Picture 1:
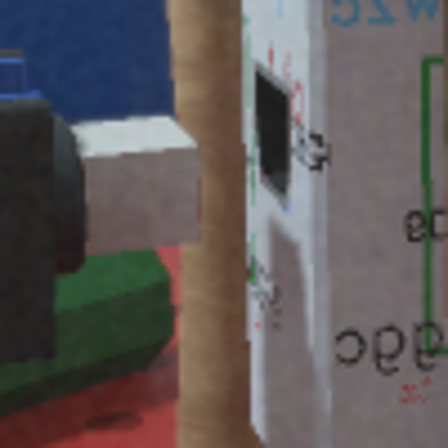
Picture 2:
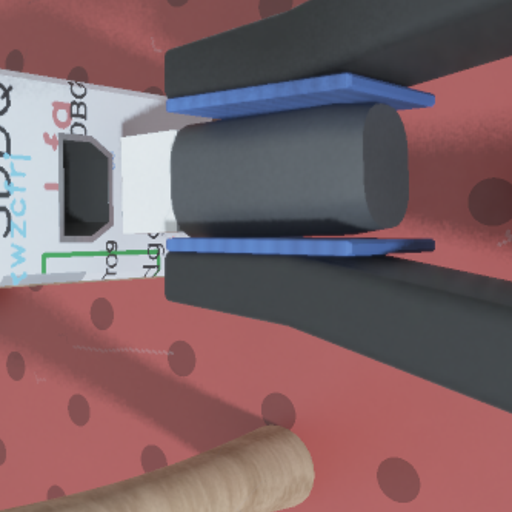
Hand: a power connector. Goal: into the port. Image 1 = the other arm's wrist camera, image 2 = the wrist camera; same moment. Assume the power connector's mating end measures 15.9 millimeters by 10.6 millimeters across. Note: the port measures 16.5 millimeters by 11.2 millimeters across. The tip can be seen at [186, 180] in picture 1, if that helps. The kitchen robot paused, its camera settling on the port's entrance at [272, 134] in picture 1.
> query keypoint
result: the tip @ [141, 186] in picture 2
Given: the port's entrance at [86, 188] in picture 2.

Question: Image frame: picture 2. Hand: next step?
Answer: Move the power connector 4.1 mm closer to the camera. Then push it straight in.
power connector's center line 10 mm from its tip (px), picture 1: [90, 190]
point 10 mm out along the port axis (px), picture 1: [177, 141]
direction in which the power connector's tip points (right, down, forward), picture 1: [0.94, -0.06, 0.32]
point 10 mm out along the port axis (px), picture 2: [128, 186]
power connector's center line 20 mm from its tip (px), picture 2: [241, 178]
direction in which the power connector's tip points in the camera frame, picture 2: [-0.70, 0.03, 0.72]
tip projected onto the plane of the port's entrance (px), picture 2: [103, 189]
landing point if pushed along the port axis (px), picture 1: [273, 173]
